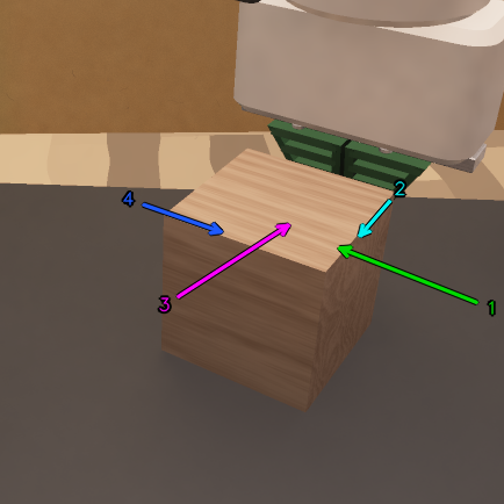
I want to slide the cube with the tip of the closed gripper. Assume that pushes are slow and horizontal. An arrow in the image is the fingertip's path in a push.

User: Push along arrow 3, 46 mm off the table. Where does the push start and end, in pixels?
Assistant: From [178, 296] to [288, 225]

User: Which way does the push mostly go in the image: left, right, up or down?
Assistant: right

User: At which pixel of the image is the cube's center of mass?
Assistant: [274, 273]

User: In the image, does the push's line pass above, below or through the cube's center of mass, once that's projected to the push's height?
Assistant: Through it

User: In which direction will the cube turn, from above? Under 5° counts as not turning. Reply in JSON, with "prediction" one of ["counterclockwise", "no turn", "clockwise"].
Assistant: {"prediction": "no turn"}
